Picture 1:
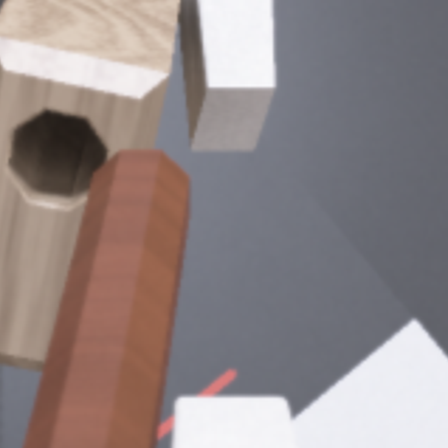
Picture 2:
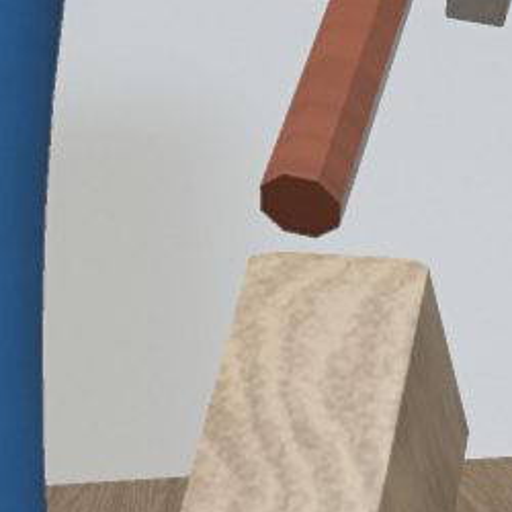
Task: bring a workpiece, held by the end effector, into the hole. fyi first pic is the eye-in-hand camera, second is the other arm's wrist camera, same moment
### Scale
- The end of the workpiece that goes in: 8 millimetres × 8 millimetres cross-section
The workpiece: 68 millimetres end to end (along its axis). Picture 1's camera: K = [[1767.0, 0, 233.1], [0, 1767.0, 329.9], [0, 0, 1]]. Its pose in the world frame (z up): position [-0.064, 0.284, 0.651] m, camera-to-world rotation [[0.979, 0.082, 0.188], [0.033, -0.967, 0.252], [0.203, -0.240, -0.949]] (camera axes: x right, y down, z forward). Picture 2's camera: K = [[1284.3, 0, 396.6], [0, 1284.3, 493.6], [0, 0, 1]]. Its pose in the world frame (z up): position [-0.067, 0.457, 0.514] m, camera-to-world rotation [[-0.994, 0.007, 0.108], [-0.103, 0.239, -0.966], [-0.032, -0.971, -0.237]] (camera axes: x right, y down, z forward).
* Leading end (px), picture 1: (142,193)
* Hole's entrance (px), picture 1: (57,159)
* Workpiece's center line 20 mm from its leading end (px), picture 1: (118,313)
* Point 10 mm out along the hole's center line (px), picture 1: (45,196)
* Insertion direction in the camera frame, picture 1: [0.00, -0.39, 0.92]
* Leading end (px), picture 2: (300,207)
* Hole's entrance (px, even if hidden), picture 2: (362,298)
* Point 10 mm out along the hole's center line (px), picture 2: (382,211)
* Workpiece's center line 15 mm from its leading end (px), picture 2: (336,101)
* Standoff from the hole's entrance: 9 mm
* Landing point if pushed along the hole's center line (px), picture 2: (280,283)
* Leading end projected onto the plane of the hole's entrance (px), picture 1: (147,160)
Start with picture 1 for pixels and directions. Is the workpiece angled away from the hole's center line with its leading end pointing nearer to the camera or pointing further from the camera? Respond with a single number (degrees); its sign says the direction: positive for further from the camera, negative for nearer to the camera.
-8
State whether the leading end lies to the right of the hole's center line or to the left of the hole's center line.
Right
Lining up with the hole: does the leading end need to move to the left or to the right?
Left
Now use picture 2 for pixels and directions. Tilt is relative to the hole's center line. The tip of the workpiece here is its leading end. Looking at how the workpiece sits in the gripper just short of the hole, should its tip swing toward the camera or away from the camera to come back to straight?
Its tip should swing 7° away from the camera.
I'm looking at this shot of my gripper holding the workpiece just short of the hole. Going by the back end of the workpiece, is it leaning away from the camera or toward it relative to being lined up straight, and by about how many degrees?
Away from the camera, 7°
